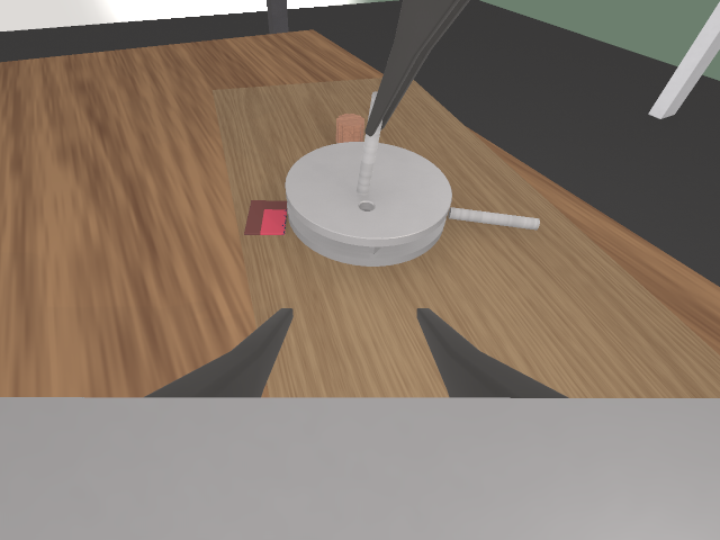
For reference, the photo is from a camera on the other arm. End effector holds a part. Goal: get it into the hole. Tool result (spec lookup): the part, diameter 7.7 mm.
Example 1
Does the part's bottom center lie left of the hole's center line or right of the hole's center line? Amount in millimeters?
left, 3.4 mm

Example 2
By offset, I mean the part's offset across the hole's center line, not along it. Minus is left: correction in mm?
3.4 mm

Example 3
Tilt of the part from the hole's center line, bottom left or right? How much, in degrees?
left, 4°

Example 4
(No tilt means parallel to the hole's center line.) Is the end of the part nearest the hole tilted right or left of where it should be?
left

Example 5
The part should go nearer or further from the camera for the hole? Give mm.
Nearer, 9.9 mm.

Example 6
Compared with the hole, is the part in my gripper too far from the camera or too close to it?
It's too far from the camera.
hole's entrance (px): (366, 206)
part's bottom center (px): (362, 191)
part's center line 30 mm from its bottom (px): (370, 146)
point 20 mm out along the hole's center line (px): (369, 177)
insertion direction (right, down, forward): [-0.05, 0.69, 0.72]
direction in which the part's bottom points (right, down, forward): [-0.13, 0.71, 0.69]
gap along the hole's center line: 3.1 mm
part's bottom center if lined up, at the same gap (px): (367, 201)
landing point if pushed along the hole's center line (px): (362, 195)
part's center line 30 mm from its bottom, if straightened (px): (366, 146)
